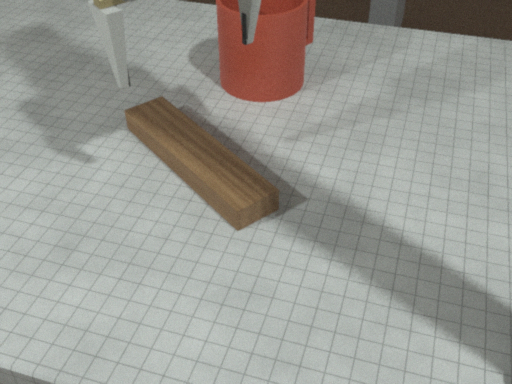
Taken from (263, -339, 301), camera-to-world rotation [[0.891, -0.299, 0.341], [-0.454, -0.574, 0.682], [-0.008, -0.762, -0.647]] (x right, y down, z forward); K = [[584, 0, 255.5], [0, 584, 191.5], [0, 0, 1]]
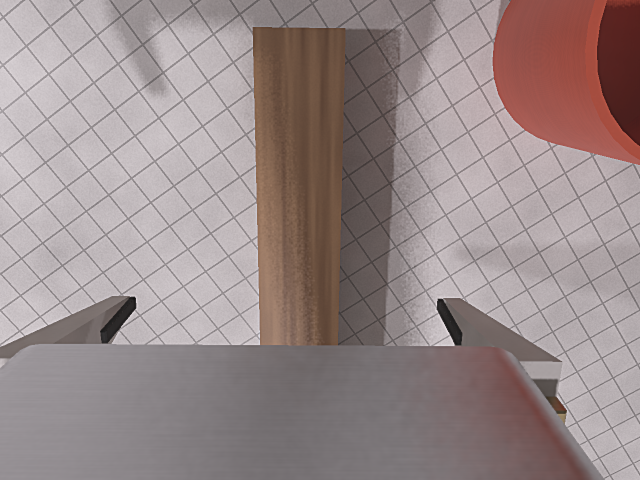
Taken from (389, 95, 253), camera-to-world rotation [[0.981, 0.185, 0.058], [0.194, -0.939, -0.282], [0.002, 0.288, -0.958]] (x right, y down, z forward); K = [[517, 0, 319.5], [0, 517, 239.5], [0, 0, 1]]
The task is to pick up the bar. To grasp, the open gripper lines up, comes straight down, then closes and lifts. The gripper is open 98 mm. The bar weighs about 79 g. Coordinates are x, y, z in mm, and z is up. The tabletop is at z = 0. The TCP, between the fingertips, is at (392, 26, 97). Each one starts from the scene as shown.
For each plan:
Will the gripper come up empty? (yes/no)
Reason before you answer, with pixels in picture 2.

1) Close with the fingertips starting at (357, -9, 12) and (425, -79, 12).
Open fingertips: (213, 286) and (321, 426)
Their height above the table: 12 mm
Way in: clear.
The fingers overlap it by 7 mm from their tips.
They meet a corner or a slope.
That's too steep for friction to hold.
Answer: yes

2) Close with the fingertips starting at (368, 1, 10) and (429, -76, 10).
Open fingertips: (240, 268) and (328, 418)
Their height above the table: 10 mm
Way in: clear.
The fingers overlap it by 10 mm from their tips.
They meet a corner or a slope.
That's too steep for friction to hold.
Answer: yes
